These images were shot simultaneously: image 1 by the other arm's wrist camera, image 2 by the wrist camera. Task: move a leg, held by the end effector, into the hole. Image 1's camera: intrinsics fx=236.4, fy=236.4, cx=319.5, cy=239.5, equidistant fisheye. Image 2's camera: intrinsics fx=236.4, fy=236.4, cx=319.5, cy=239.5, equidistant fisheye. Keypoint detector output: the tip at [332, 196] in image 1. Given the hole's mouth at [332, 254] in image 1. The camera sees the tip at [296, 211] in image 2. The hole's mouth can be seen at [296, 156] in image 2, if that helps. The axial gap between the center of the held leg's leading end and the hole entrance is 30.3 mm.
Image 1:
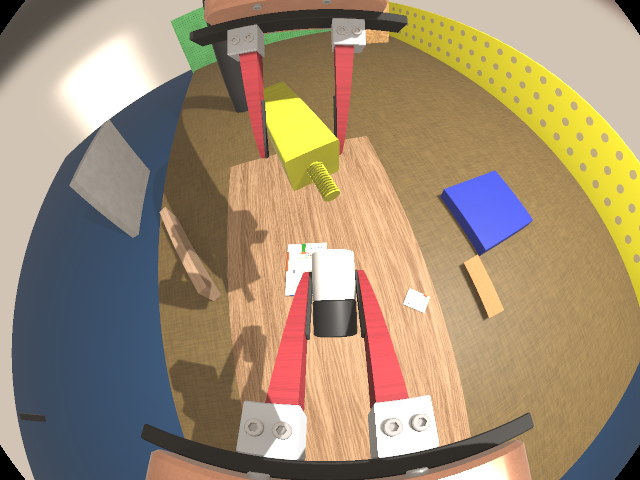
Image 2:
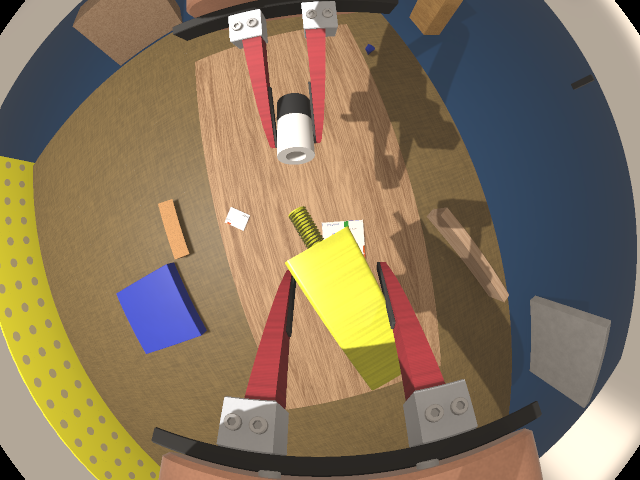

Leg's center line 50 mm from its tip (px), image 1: [293, 133]
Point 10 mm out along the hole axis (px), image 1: [331, 234]
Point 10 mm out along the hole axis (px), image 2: [297, 173]
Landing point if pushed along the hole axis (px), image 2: [293, 156]
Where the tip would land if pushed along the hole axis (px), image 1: [335, 254]

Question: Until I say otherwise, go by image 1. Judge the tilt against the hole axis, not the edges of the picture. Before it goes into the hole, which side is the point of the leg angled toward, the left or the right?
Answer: It's angled toward the right.

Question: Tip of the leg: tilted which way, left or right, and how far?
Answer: 25° to the right

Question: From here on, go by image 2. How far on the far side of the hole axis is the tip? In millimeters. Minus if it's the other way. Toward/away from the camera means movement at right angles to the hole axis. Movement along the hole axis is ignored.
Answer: -0.1

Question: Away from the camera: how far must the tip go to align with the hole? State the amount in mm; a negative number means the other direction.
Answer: 0.1
